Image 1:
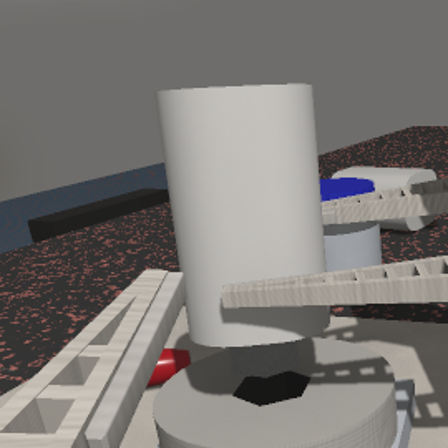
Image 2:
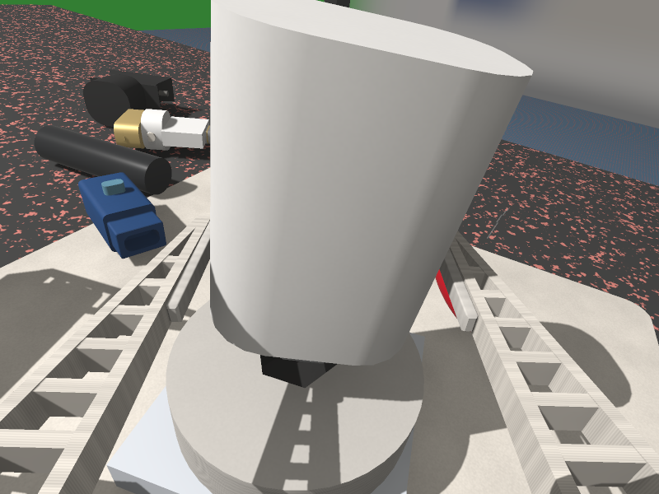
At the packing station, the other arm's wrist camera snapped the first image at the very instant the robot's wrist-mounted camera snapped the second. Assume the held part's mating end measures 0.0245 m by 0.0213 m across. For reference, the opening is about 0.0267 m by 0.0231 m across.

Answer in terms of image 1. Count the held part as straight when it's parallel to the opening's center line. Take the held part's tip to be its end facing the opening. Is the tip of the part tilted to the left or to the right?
The tip is tilted to the left.

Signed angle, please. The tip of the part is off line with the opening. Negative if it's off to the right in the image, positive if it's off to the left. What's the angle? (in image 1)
2°

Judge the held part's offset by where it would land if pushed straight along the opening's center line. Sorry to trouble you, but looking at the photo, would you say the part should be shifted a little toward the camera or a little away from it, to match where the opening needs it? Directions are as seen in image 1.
toward

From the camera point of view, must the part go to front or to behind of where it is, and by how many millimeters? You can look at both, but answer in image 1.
To front, 1.8 mm

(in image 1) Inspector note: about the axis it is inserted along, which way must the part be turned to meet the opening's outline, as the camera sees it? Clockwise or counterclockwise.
clockwise

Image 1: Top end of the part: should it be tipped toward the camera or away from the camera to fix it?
toward

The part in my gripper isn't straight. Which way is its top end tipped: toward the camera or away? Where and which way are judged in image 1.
Away from the camera.

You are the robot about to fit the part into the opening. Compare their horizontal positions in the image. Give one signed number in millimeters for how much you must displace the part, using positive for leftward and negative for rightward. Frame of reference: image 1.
-0.9 mm

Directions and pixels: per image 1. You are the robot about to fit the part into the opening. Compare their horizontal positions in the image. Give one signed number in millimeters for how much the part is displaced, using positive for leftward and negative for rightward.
+0.9 mm

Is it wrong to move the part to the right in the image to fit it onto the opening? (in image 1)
No
